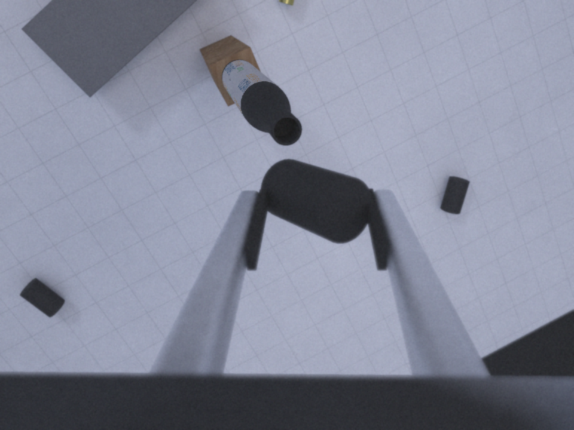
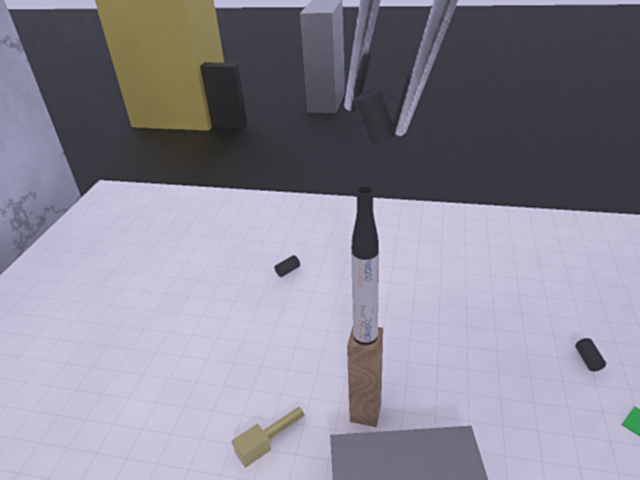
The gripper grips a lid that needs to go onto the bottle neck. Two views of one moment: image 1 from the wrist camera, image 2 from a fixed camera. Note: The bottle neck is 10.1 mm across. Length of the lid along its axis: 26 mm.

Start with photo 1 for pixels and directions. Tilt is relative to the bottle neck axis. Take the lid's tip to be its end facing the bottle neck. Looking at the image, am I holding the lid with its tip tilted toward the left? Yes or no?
Yes
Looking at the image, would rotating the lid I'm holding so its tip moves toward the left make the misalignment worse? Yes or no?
Yes
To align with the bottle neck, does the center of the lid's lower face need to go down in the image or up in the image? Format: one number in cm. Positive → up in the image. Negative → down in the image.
0.83
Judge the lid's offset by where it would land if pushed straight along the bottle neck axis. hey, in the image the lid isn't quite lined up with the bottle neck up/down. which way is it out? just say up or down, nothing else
down
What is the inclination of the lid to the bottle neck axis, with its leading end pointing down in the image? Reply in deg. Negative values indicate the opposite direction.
4
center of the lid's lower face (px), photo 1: (285,188)
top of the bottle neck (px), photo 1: (286,130)
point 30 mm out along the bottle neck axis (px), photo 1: (308,154)
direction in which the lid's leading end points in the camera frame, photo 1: [-0.54, -0.23, 0.81]
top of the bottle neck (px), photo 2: (364,190)
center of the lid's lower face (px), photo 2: (382,138)
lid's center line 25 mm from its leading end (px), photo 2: (367,96)
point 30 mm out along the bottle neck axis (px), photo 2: (364,144)
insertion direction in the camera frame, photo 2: [0.05, 0.80, 0.60]
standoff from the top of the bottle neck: 3.21 cm
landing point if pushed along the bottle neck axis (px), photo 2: (381,187)
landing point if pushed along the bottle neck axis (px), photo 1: (266,157)
